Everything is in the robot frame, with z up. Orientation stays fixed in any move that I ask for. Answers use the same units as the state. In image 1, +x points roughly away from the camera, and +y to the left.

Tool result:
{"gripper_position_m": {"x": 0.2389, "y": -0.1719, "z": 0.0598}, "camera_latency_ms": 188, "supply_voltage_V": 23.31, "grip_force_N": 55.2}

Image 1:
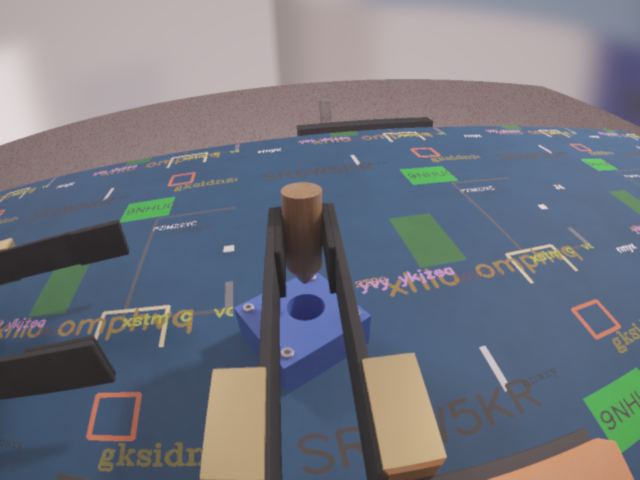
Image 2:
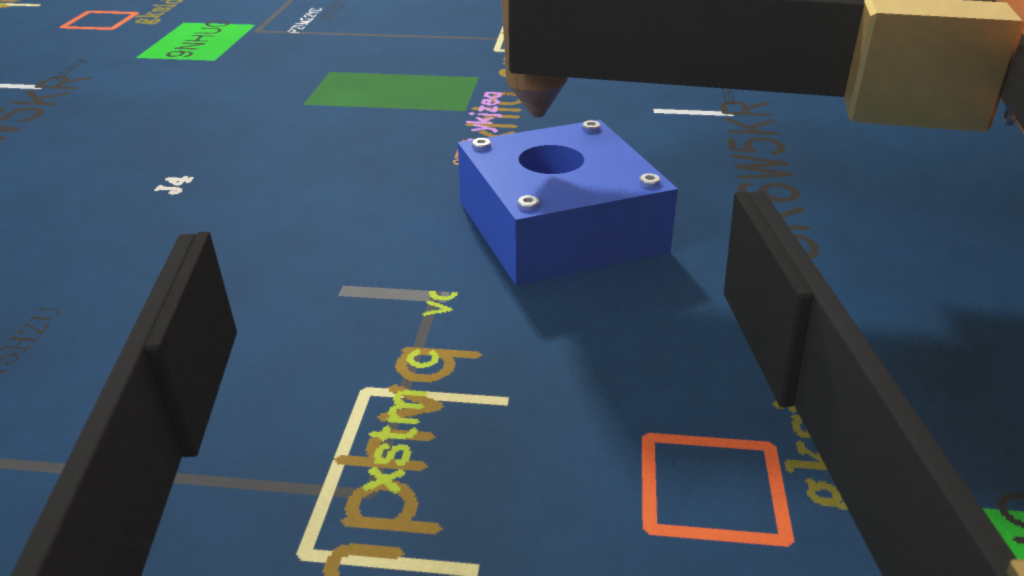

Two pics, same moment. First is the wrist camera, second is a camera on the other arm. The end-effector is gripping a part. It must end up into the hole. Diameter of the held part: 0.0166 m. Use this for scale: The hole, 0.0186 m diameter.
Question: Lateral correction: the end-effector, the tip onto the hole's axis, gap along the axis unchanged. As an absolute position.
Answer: {"x": 0.2348, "y": -0.1716, "z": 0.0598}
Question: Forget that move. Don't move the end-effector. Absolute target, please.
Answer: {"x": 0.2389, "y": -0.1719, "z": 0.0598}
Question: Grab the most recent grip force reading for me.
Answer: 55.2 N
